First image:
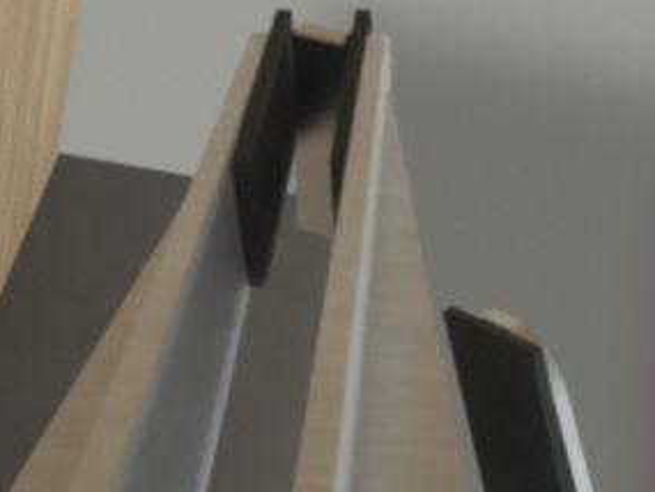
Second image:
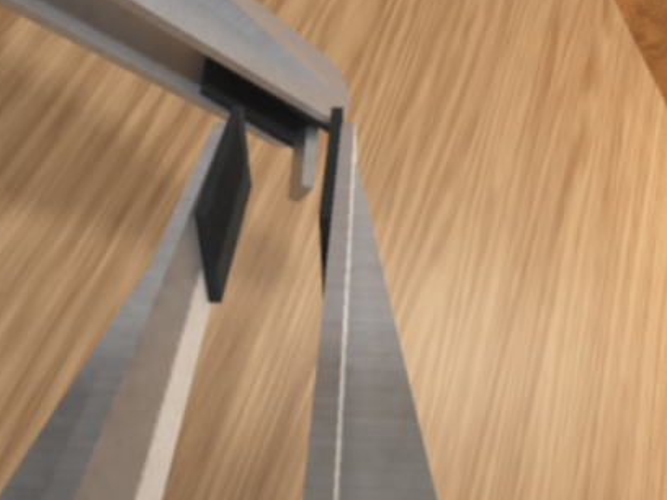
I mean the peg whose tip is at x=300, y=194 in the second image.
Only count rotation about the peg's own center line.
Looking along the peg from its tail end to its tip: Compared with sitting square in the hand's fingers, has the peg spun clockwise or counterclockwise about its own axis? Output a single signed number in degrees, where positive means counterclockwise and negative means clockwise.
-18
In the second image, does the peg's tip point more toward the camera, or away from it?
toward
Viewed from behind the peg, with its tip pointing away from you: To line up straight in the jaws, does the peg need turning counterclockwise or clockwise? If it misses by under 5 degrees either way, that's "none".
counterclockwise
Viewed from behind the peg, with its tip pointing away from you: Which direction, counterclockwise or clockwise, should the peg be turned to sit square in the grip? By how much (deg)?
counterclockwise, 18 degrees
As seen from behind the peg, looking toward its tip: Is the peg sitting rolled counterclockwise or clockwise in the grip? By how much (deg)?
clockwise, 18 degrees
